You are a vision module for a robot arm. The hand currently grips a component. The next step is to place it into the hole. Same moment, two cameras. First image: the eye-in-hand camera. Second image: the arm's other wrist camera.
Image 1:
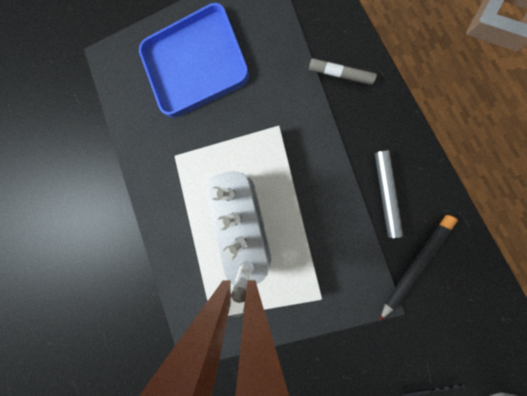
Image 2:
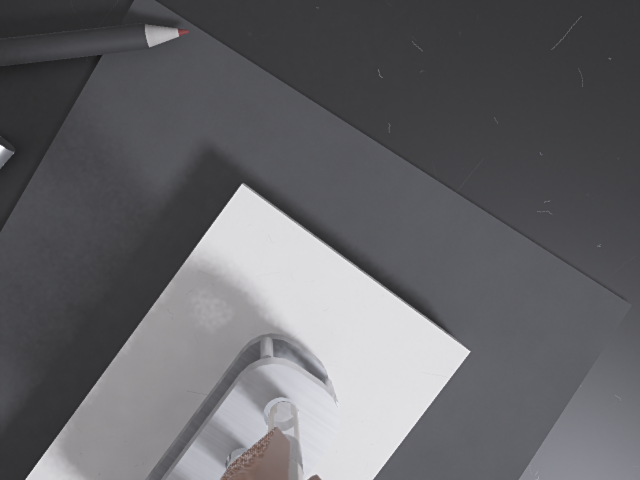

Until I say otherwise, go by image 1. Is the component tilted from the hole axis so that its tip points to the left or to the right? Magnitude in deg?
6° left

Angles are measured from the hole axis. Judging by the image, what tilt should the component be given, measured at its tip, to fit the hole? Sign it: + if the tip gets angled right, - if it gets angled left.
6°

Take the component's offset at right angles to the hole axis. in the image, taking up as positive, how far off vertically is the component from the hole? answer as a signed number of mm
-0.6 mm

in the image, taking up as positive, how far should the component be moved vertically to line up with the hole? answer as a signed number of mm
+0.6 mm

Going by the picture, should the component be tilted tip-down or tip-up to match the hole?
tip-down
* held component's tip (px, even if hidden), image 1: (245, 268)
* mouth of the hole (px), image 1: (246, 267)
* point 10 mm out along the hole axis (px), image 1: (244, 271)
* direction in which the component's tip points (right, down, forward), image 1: [0.05, -0.04, 1.00]
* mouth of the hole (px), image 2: (281, 414)
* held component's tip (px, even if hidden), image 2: (283, 415)
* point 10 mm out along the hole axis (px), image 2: (281, 426)
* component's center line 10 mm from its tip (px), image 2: (283, 424)
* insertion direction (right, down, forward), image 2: [-0.09, -0.12, 0.99]
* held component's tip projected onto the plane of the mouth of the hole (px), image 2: (283, 414)
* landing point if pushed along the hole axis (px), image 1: (245, 268)

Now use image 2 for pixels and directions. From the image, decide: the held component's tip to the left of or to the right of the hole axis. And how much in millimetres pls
0.9 mm right

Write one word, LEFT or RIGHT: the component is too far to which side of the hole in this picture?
RIGHT
